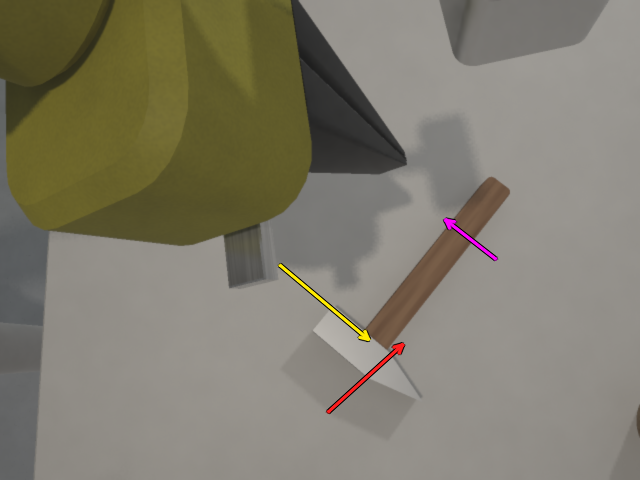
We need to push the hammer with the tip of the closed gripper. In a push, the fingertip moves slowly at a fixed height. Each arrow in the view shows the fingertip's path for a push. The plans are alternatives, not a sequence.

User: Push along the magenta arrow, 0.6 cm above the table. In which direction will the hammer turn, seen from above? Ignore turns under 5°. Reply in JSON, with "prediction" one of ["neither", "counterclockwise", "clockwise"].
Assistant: {"prediction": "counterclockwise"}

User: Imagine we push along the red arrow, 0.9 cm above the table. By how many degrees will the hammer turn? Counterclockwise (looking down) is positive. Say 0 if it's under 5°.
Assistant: 43
